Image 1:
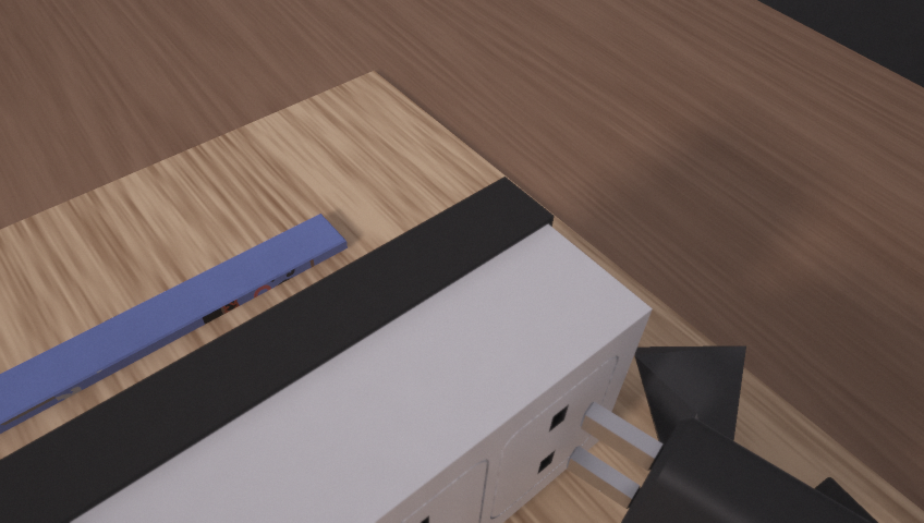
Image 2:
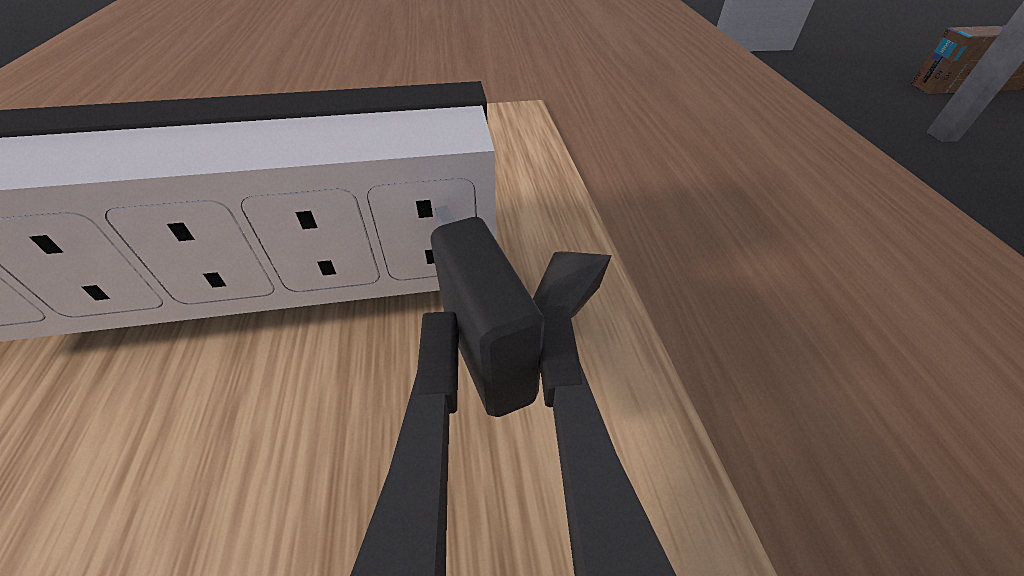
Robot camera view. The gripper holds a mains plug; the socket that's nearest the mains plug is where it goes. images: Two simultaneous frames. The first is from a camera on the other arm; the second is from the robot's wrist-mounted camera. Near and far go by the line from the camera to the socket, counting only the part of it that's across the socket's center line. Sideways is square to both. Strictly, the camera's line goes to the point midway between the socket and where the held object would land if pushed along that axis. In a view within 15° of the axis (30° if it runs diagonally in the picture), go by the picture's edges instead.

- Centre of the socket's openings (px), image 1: (552, 441)
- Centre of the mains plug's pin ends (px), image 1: (577, 436)
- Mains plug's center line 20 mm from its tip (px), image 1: (656, 486)
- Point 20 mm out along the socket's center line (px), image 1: (617, 508)
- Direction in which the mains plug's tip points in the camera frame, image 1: [-0.81, -0.47, 0.36]
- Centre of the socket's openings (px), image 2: (428, 234)
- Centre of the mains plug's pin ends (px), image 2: (445, 237)
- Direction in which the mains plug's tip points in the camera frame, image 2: [-0.40, -0.68, 0.62]
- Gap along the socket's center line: 3 mm
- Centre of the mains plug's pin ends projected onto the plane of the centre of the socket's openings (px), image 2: (444, 232)
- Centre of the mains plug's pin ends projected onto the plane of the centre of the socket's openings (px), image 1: (569, 427)
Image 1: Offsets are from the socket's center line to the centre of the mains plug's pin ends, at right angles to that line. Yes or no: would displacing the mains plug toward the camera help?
Yes
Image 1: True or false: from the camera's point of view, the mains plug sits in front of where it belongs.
False
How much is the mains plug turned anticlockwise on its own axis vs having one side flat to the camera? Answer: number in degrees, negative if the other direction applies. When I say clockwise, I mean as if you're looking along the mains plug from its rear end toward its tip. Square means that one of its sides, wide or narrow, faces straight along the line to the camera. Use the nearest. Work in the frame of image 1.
-27.1
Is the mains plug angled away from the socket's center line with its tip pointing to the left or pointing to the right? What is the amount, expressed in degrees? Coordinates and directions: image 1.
Left, 12.5°
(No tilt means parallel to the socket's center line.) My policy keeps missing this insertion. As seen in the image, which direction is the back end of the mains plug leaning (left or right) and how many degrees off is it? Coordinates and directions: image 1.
Right, 12.5 degrees
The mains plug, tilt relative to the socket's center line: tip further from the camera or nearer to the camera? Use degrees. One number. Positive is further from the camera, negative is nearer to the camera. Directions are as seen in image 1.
-6.4
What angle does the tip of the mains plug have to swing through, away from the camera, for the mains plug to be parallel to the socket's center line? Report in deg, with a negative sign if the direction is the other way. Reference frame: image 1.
6.4
